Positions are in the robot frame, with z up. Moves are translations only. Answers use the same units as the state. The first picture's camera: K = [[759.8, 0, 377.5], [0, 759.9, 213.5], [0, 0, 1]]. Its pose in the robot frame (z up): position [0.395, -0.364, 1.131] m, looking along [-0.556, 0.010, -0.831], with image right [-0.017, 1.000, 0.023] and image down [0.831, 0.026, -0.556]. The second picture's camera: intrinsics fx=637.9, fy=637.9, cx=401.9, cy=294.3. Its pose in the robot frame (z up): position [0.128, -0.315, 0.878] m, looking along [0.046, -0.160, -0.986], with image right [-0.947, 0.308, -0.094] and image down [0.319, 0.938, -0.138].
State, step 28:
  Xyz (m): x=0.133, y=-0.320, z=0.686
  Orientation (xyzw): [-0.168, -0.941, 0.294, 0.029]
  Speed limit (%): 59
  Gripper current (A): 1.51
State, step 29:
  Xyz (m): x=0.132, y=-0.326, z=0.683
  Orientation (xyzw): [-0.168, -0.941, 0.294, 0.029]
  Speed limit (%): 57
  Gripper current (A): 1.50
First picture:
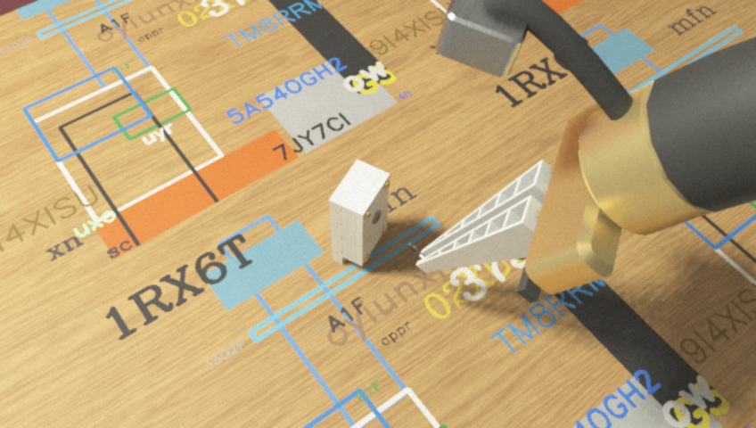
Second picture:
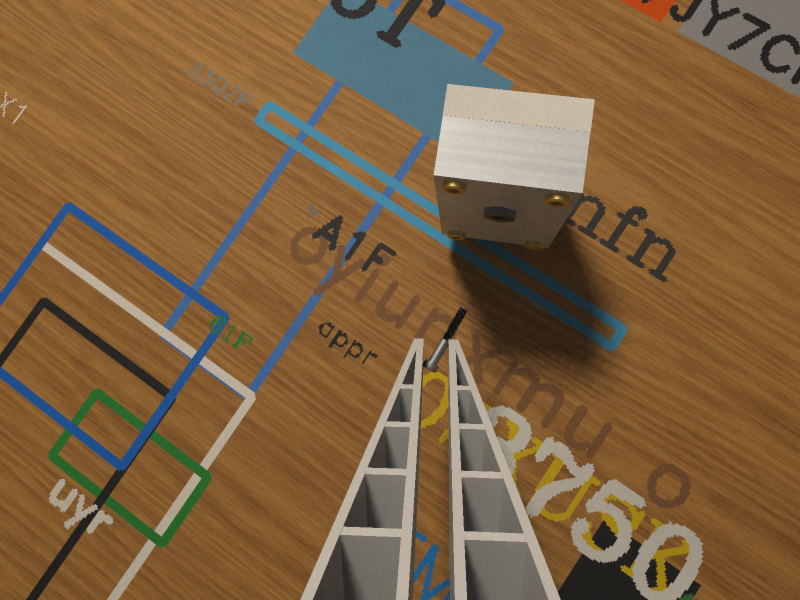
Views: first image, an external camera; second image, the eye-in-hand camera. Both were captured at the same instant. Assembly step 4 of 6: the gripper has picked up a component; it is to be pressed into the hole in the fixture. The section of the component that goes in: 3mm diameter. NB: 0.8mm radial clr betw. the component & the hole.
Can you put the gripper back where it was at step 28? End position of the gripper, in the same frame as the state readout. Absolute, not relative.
x=0.133, y=-0.320, z=0.686
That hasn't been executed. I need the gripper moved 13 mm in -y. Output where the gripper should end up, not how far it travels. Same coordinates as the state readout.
x=0.132, y=-0.339, z=0.683
